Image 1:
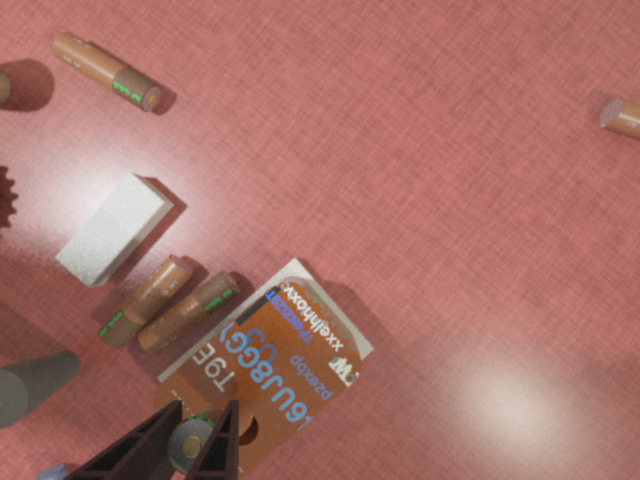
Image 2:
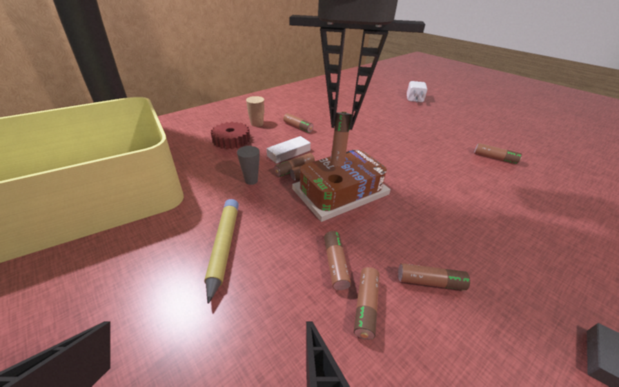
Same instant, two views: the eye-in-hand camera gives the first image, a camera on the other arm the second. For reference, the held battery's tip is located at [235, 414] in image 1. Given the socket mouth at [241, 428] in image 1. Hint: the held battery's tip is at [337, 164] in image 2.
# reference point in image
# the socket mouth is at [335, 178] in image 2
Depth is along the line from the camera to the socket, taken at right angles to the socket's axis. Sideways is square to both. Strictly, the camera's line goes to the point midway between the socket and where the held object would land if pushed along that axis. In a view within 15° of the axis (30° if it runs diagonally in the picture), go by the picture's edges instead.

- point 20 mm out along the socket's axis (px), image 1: [229, 456]
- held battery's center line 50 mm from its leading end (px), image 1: [193, 445]
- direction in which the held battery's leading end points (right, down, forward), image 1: [0.00, 0.30, 0.95]
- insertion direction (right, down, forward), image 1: [0.00, 0.01, 1.00]
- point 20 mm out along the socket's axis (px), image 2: [337, 161]
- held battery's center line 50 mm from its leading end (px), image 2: [343, 113]
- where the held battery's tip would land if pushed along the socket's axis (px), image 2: [336, 172]
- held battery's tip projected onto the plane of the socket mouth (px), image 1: [240, 403]

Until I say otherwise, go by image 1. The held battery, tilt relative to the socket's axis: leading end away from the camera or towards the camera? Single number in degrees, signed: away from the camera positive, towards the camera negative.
15.5

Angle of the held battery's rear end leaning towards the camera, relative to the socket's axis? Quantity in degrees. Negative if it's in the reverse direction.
15.5

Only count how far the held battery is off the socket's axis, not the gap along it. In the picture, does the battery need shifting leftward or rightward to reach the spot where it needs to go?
It needs shifting rightward.

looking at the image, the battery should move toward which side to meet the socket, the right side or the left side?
the right side

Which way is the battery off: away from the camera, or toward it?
toward
